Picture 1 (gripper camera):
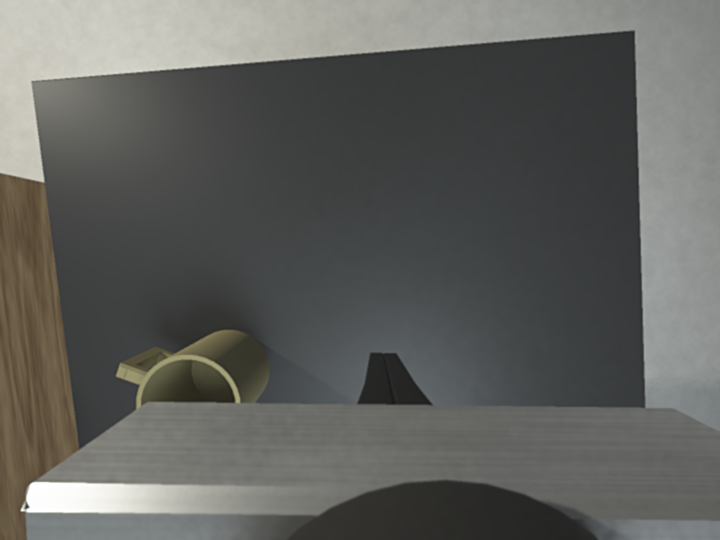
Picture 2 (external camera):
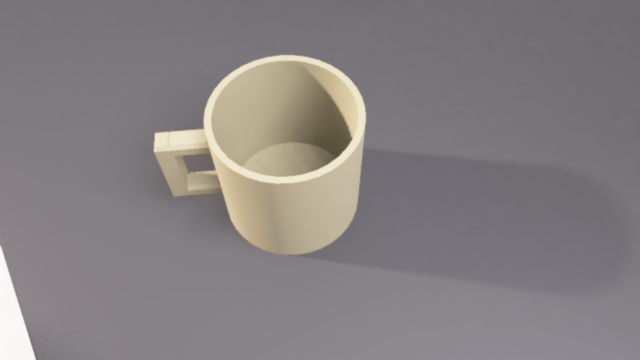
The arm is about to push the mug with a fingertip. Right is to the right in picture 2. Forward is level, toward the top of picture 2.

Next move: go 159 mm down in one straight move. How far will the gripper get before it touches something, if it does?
All the way
